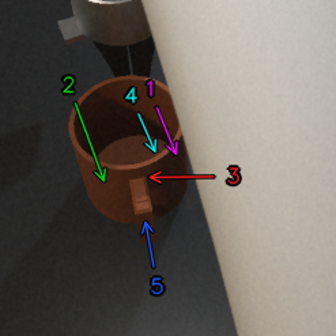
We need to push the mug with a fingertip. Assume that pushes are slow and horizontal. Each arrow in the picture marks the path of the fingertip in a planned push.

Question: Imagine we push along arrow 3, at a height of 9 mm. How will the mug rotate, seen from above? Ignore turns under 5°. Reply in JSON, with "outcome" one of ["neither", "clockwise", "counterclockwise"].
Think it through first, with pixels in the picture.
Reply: The push goes from (213, 176) to (150, 177).
In the picture, it goes mostly left.
The center of mass is at (134, 161). Projected to the push's height, it's at (137, 177).
The push's line passes through the center of mass.
Pushing left, through the center of mass, slides it with almost no turn.
Answer: {"outcome": "neither"}
